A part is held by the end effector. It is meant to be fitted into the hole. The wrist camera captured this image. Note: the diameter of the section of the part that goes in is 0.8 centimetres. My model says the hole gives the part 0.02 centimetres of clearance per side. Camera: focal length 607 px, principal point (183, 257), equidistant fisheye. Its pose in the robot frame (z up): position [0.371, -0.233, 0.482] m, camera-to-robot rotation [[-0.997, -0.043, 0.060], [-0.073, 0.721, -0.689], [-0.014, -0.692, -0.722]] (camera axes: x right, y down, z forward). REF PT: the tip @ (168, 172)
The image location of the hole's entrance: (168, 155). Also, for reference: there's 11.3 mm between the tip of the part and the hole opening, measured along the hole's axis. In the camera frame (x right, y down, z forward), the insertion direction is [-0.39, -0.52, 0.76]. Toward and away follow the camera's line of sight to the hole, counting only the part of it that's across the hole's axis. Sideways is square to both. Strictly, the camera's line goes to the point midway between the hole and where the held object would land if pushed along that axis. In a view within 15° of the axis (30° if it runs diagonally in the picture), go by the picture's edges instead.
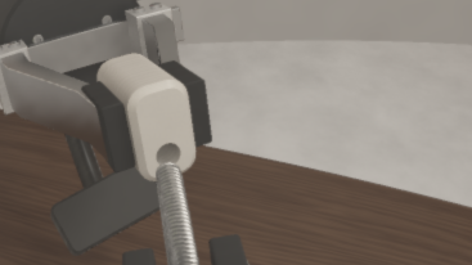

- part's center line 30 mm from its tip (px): (179, 239)
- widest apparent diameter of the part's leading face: 25 px
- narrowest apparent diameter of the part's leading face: 20 px
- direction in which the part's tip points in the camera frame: [-0.12, -0.70, 0.71]
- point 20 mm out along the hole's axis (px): (193, 181)
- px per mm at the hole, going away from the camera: 2.7
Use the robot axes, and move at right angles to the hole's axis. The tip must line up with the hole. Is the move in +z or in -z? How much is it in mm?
0 mm
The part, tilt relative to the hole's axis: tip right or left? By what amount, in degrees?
right, 19 degrees
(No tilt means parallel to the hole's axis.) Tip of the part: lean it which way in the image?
Left
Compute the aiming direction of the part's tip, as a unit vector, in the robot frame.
[0.19, -0.98, -0.03]
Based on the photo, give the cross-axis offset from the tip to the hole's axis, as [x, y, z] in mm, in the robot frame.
[-4.1, -2.1, -0.4]
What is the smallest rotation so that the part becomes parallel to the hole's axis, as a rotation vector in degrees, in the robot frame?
[9, 1, 17]
